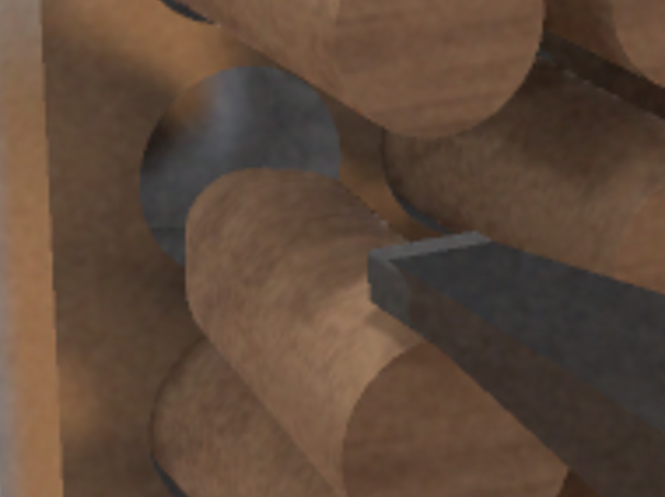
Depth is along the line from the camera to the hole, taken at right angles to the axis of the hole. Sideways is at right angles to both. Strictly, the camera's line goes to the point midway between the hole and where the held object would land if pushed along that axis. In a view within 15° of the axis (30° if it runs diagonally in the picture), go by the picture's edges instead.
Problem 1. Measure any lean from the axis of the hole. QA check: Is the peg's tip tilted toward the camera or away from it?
The tip is tilted 7° away from the camera.
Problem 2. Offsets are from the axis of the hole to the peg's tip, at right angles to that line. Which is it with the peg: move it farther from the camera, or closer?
Move it closer to the camera, 6.2 mm.
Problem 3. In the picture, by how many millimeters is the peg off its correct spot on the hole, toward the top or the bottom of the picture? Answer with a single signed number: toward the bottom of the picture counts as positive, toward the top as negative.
+6.6 mm
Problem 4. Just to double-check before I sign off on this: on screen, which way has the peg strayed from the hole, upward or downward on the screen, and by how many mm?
Downward, 6.6 mm
